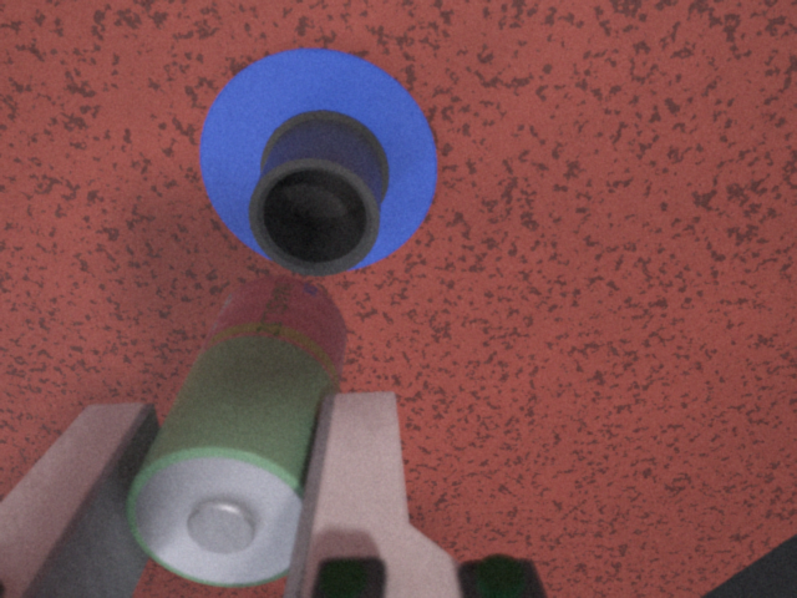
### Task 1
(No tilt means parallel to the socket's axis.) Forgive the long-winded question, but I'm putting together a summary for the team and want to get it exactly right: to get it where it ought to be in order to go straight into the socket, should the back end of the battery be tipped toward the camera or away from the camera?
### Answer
Away
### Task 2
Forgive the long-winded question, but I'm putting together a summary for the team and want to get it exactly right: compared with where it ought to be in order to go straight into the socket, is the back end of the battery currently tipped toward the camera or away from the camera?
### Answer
Toward
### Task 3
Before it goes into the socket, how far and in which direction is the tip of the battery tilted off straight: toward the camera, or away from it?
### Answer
5° away from the camera
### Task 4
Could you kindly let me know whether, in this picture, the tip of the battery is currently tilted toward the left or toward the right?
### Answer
The tip is tilted toward the right.
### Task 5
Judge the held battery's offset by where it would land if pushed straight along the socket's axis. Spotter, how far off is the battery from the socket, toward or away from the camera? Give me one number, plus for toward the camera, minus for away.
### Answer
-2 mm
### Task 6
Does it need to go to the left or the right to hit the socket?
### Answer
right
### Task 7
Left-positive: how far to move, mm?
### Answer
-1 mm
